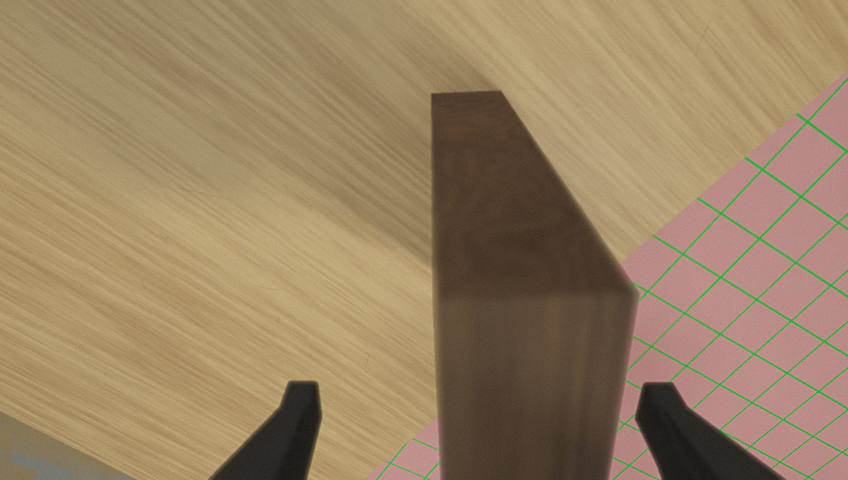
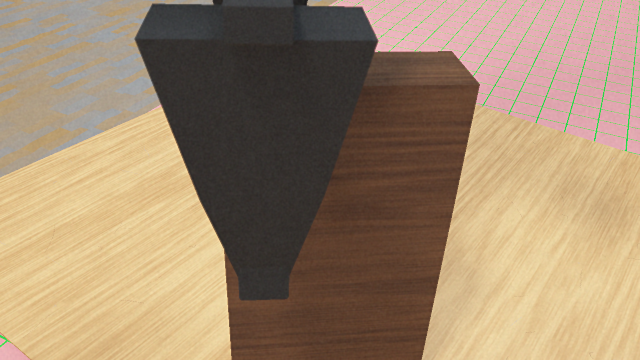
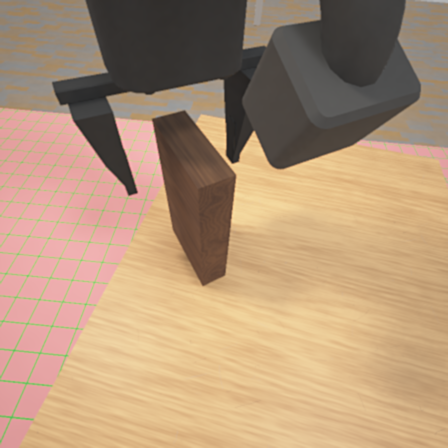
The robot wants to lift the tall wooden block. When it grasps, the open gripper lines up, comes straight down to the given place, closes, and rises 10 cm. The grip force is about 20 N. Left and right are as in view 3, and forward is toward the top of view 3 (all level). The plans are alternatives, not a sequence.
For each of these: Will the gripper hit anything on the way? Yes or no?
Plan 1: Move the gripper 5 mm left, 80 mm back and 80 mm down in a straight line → Yes
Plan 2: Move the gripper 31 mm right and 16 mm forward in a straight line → Yes
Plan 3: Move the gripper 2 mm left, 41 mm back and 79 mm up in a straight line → No
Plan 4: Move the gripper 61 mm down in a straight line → Yes
